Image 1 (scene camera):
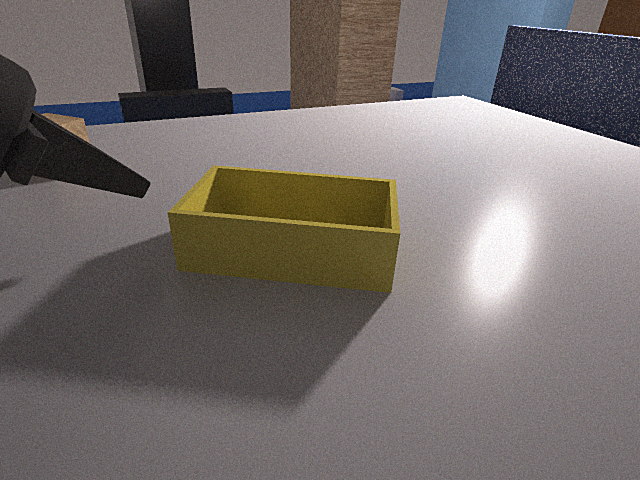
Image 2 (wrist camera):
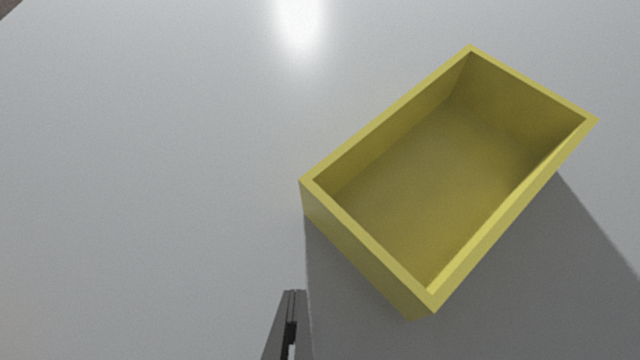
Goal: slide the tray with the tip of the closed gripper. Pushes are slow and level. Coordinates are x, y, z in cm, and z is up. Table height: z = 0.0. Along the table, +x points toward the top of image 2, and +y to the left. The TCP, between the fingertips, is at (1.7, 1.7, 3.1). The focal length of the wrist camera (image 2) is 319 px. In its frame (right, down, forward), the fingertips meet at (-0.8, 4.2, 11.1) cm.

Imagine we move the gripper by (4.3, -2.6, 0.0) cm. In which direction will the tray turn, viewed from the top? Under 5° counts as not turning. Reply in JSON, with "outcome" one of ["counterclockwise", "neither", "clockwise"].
{"outcome": "clockwise"}

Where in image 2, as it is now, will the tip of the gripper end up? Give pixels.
(364, 188)

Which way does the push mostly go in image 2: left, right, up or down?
up

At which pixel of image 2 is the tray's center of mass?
(438, 173)

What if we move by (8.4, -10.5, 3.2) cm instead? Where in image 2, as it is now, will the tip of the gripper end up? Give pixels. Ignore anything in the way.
(573, 54)

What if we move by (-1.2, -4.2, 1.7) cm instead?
(437, 334)

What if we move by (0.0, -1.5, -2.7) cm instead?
(337, 308)

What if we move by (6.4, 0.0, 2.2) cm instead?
(297, 115)

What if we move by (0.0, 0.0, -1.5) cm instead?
(299, 305)
